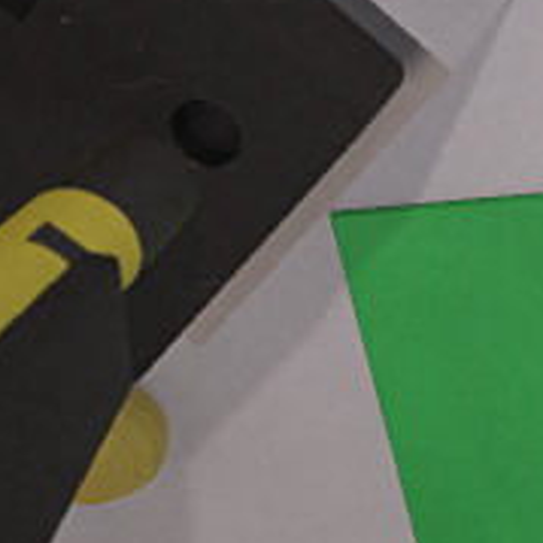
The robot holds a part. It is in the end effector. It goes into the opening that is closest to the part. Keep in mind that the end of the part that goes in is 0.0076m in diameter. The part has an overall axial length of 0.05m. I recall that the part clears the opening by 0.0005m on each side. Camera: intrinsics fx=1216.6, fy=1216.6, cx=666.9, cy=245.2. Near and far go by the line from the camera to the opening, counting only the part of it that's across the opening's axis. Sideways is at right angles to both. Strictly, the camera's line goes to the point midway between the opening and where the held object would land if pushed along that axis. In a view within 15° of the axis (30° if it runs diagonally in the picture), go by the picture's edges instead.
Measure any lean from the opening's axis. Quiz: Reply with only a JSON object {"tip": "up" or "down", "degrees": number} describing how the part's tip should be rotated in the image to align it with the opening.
{"tip": "down", "degrees": 2}

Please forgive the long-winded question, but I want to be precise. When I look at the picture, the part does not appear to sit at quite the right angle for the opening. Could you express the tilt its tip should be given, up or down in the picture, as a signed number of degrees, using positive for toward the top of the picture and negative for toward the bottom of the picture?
-2°

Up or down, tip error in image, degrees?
Up 2°

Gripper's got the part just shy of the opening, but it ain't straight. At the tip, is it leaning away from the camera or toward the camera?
Away
